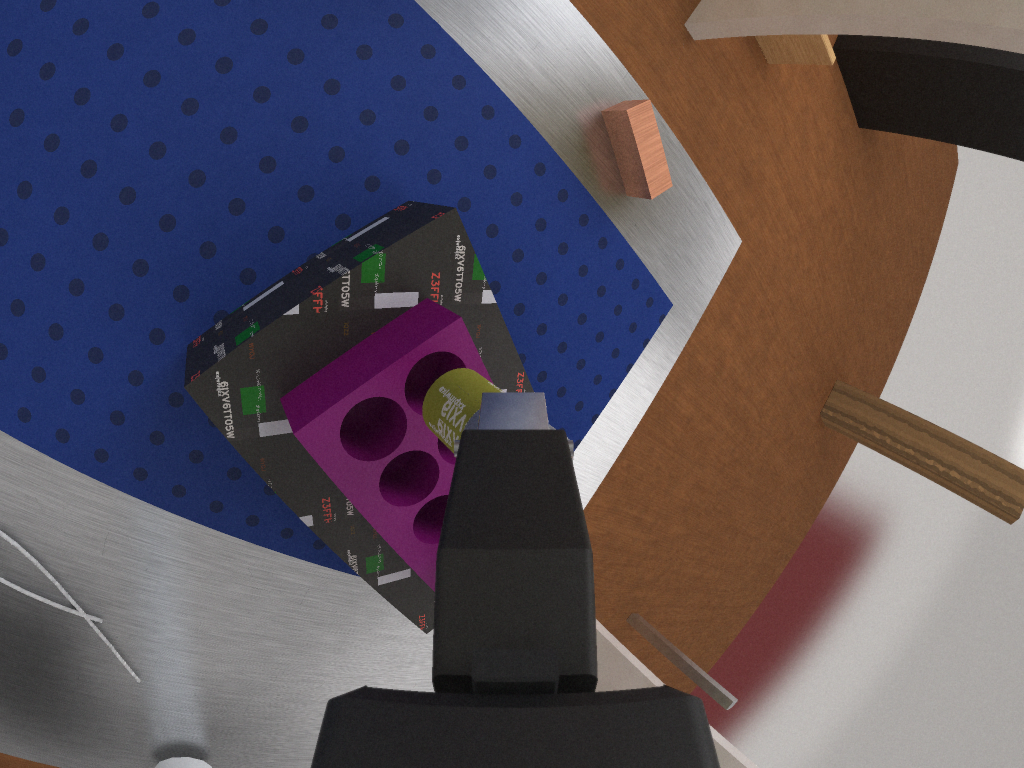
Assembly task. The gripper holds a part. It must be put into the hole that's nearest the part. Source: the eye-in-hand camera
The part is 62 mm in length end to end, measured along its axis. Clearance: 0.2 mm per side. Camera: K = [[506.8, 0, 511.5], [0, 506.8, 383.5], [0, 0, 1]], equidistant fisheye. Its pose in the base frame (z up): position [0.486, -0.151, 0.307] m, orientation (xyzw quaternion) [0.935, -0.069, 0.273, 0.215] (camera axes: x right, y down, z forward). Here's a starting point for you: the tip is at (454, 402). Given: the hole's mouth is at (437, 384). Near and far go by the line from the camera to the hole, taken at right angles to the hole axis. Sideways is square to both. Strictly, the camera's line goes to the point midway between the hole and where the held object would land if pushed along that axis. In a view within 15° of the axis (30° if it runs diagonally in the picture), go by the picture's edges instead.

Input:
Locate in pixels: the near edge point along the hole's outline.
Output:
(414, 364)
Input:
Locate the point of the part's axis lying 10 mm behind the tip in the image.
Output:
(466, 411)
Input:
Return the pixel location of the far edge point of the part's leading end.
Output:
(474, 419)
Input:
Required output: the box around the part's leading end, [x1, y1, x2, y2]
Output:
[421, 367, 485, 434]
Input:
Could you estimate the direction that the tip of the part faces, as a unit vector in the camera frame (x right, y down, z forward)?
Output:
[-0.59, -0.40, 0.70]
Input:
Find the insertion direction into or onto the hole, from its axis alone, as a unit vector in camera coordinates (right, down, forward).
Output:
[-0.54, -0.37, 0.76]
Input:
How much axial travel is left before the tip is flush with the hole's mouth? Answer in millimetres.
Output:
19.1 mm
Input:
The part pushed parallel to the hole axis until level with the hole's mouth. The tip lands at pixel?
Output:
(436, 386)
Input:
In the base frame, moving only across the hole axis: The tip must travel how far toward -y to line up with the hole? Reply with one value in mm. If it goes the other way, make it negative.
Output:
-0.6
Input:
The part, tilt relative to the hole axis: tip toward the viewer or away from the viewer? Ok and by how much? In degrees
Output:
5° toward
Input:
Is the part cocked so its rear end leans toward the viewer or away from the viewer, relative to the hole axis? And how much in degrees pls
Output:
5° away
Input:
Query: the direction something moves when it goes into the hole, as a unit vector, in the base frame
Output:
[0.00, 0.00, -1.00]
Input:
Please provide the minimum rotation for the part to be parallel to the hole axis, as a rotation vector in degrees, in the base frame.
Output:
[-3, -3, 0]
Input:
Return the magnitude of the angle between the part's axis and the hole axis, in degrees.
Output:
5
